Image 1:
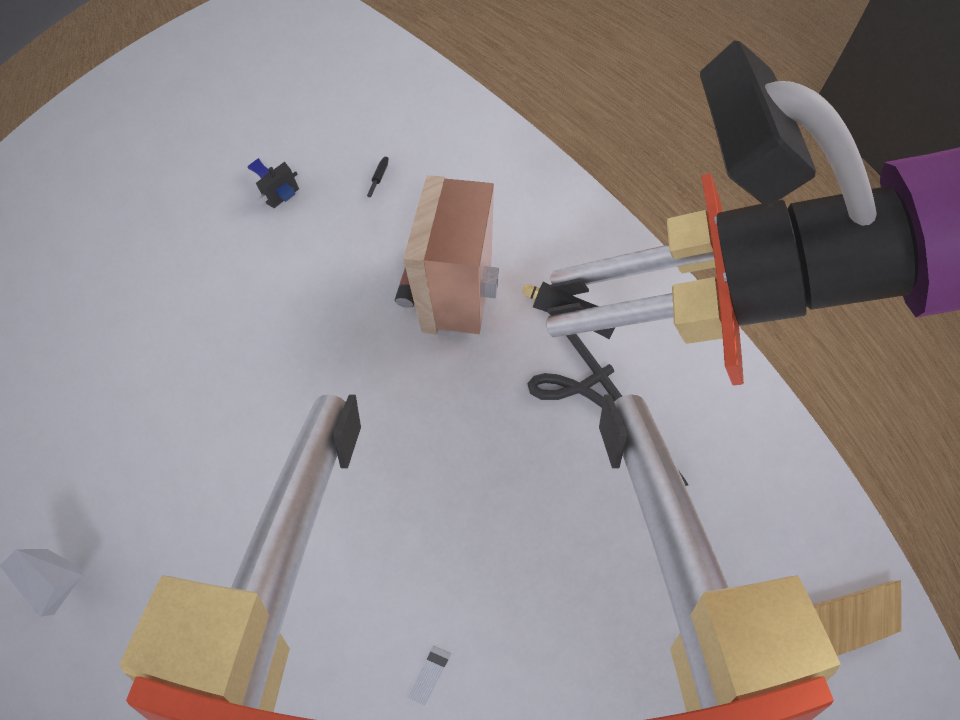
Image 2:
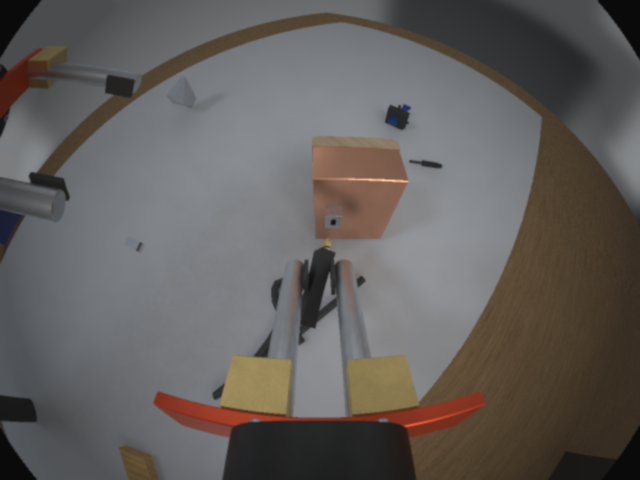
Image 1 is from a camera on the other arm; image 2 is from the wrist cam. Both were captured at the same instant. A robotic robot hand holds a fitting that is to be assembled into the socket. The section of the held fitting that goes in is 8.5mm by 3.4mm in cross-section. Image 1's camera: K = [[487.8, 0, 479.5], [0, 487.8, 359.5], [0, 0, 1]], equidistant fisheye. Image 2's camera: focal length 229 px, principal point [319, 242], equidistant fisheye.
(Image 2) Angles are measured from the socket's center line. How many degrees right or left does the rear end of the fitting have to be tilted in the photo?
15° right.

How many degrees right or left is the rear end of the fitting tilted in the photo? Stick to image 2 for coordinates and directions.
15° left.

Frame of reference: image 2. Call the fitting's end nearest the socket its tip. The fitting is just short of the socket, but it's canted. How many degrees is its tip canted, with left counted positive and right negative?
-15°

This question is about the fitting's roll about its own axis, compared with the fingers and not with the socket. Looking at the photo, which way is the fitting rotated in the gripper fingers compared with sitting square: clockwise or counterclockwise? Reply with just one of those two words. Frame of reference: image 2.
clockwise

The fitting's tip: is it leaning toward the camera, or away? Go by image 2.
toward

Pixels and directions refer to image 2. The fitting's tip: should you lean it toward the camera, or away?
away

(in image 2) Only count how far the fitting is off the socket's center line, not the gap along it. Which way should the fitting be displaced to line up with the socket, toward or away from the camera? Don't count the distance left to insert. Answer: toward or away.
away

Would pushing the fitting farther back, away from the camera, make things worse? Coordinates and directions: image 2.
No

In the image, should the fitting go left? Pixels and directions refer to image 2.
No

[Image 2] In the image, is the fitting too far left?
Yes

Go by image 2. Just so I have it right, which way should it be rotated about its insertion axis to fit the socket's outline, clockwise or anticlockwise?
Anticlockwise
